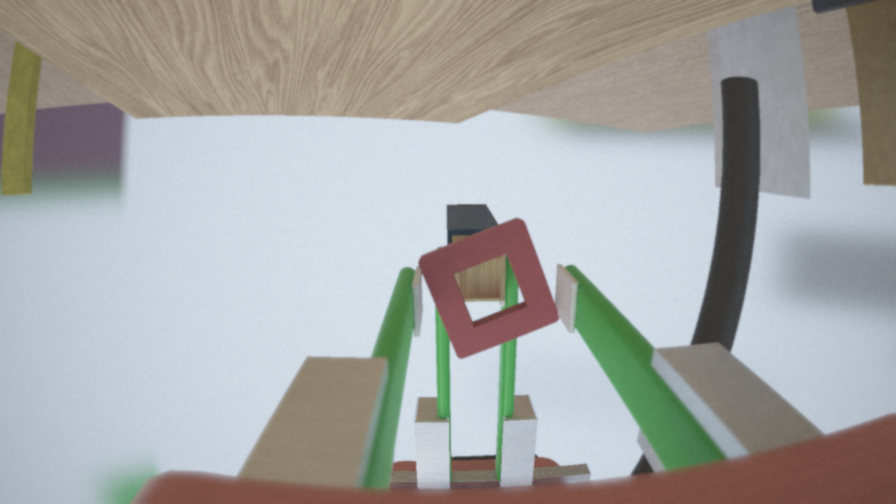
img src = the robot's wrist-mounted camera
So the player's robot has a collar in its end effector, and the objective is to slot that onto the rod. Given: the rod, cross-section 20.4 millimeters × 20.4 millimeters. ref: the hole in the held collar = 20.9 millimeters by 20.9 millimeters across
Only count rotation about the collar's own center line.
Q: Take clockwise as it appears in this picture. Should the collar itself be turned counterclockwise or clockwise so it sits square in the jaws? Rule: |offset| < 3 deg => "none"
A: Clockwise
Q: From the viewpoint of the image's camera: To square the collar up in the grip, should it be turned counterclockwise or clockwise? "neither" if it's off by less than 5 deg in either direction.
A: Clockwise
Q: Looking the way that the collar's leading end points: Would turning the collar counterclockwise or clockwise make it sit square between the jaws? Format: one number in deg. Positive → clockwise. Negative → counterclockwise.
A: 21.2
